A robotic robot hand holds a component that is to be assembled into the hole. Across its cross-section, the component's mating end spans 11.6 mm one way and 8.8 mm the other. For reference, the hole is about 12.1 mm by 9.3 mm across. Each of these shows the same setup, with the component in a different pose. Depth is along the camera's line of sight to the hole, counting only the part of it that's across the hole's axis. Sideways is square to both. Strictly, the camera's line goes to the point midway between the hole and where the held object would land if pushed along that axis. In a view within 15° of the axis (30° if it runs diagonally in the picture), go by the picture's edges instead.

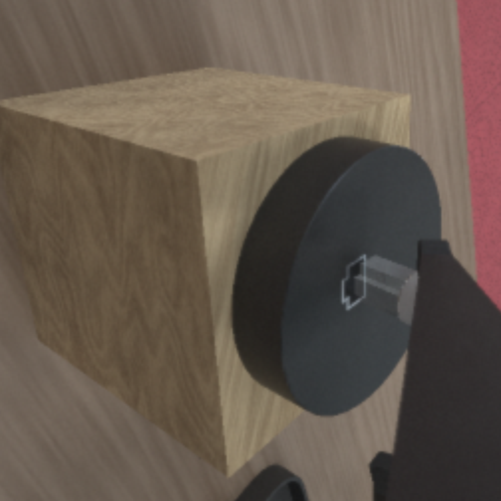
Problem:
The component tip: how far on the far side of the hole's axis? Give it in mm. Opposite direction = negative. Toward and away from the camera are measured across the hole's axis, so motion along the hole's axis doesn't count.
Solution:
1.1

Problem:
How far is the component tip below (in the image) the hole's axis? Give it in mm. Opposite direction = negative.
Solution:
-2.0

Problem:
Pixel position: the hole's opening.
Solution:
[356, 281]

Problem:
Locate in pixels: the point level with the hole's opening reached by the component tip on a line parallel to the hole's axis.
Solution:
[360, 275]

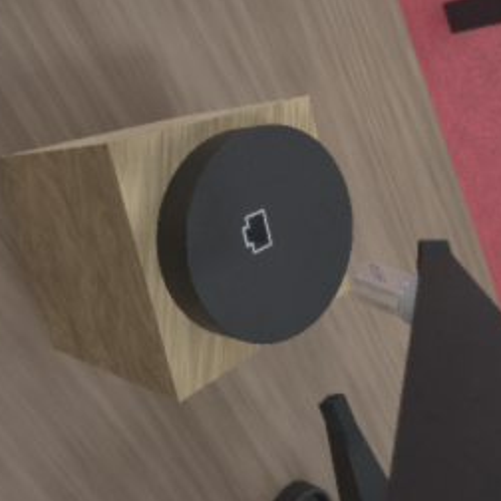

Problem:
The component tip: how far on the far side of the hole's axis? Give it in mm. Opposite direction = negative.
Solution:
-7.3

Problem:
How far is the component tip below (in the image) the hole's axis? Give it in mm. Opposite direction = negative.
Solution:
12.0

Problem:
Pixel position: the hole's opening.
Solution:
[258, 231]

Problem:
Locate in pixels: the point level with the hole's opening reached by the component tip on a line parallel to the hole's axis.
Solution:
[237, 264]

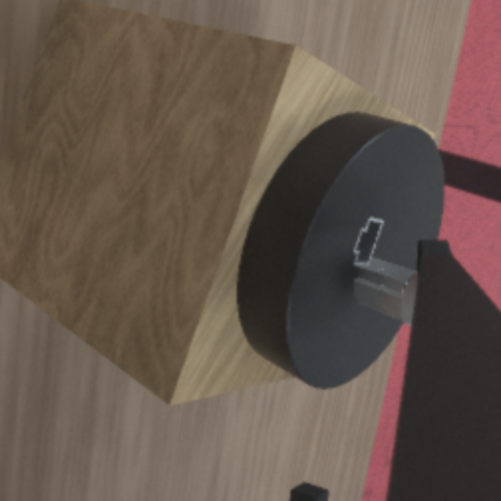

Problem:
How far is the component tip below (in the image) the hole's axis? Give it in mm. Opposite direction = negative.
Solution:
10.0

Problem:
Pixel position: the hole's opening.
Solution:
[368, 242]

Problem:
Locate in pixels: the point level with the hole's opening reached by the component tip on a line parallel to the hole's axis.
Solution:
[357, 276]

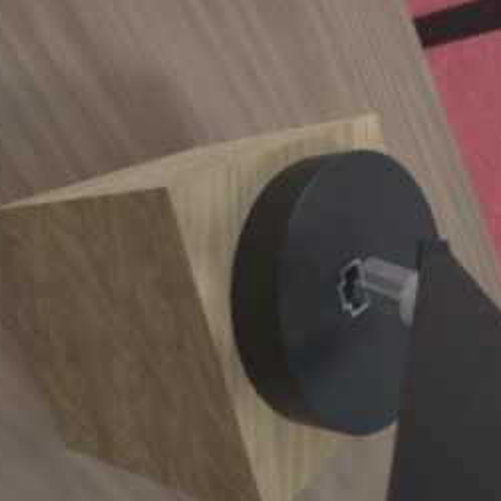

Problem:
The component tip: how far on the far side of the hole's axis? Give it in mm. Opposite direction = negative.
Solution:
1.5

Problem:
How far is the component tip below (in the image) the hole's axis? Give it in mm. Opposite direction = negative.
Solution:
-2.1

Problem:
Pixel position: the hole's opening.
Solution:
[355, 287]

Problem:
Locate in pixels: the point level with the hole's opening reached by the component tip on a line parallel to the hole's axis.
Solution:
[359, 279]

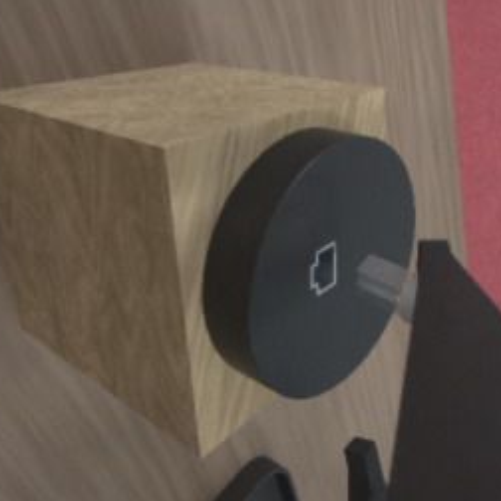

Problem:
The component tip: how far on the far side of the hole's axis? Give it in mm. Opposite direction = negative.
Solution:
2.8

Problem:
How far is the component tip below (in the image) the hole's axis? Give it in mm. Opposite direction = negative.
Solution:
-2.0

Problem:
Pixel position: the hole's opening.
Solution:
[326, 268]

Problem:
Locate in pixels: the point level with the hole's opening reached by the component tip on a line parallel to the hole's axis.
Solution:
[333, 263]

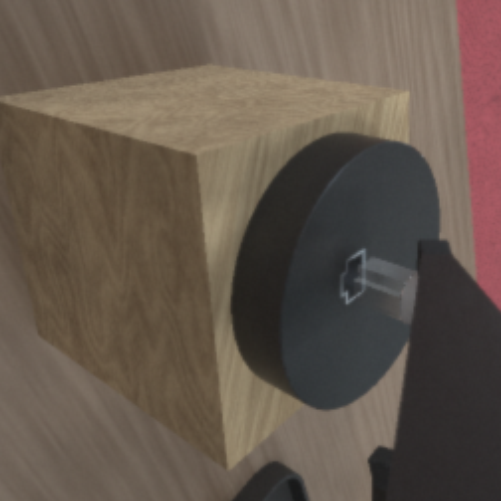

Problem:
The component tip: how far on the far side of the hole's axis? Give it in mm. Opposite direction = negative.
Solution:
0.0

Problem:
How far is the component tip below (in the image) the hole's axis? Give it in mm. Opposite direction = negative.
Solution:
0.0

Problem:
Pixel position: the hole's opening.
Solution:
[355, 276]

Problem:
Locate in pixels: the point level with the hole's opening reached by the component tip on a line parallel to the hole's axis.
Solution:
[355, 276]

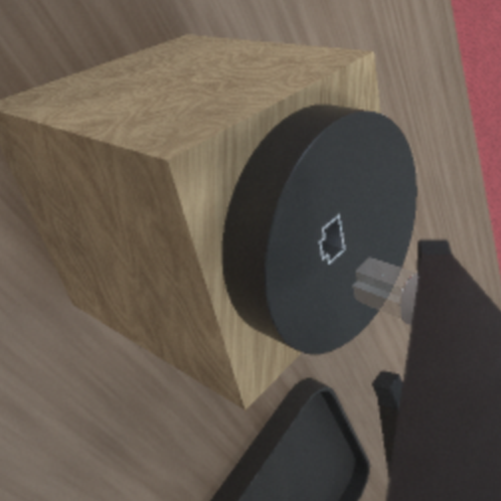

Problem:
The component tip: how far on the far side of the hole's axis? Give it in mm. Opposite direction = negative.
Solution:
-7.7

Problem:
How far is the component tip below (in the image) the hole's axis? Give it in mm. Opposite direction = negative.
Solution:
8.0

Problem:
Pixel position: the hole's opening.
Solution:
[333, 239]

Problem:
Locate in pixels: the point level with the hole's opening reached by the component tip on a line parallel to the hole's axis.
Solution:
[310, 260]

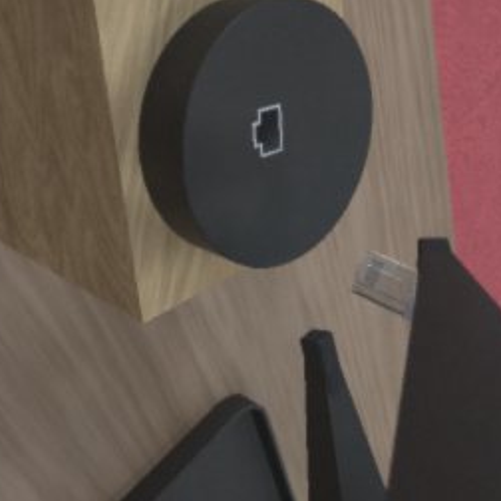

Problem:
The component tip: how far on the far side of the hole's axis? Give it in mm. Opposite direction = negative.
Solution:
16.4

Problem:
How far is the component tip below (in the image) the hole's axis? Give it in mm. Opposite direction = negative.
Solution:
29.9

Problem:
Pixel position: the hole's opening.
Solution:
[270, 130]

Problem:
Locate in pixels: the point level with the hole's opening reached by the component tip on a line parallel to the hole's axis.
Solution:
[277, 240]
